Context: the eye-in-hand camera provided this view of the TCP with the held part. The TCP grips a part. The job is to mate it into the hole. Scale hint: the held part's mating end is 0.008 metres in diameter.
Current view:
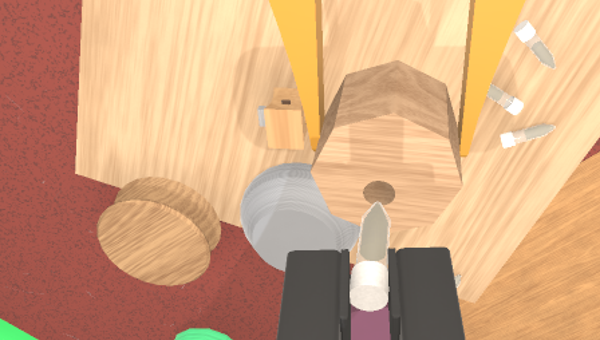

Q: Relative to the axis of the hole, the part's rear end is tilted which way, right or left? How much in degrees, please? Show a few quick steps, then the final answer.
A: Tip at (377, 204)
30 mm back along its center line: (369, 282)
If it were straight, that would be at (369, 282)
The difference has a component of 0.0 px left
At about 4.04 px/mm, that's 0.0 / 4.04 = 0.0 mm
Its rear end leans asin(0.0 / 30) = 0° that way
So: 0°
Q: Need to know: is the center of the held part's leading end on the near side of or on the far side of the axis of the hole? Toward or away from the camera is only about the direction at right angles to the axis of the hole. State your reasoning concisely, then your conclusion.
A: Tip at (377, 204), hole at (379, 193)
Gap along the axis ≈ 23.4 mm
Pushed straight in, it lands at (382, 157)
Its miss has a component of 36.6 px to the near side
Scale that way ≈ 2.41 px/mm
Offset = 36.6 / 2.41 = 15.2 mm
So: Near side
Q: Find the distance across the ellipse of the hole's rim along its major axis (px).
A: 32 px
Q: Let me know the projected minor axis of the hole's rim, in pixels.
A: 25 px
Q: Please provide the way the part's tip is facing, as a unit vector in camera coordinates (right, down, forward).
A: [0.08, -0.65, 0.76]
